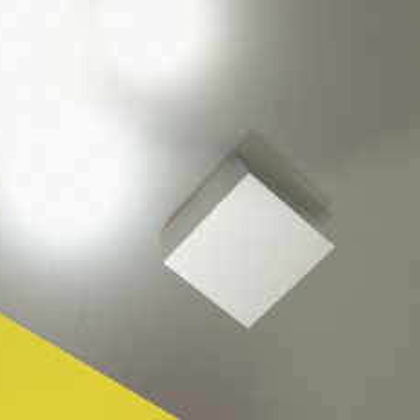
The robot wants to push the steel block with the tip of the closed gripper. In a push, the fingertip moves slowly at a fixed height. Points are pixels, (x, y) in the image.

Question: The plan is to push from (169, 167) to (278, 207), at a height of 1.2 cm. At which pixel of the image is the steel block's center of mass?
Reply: (242, 240)

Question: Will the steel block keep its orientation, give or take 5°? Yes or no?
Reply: No
